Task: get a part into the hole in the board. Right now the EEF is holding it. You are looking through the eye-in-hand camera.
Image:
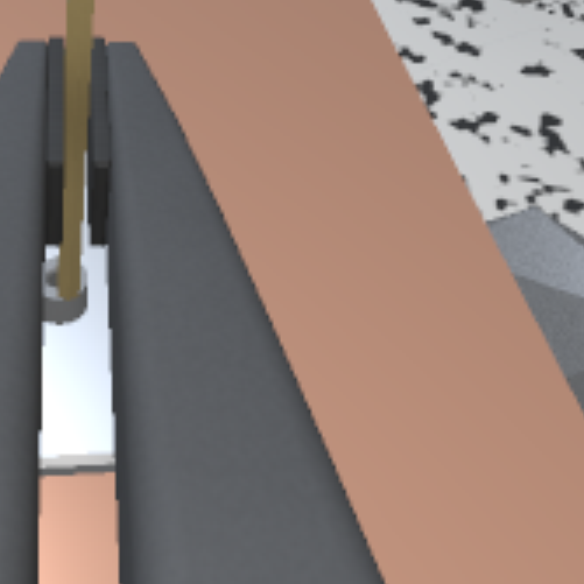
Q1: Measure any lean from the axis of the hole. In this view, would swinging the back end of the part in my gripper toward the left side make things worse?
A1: No
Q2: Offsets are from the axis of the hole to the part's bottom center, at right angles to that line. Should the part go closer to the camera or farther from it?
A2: Farther
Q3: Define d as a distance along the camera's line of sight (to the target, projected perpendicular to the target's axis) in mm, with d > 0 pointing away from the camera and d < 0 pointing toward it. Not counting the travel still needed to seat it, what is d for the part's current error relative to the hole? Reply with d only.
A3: -3.9
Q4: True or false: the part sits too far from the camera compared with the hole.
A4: False
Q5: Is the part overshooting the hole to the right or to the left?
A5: right
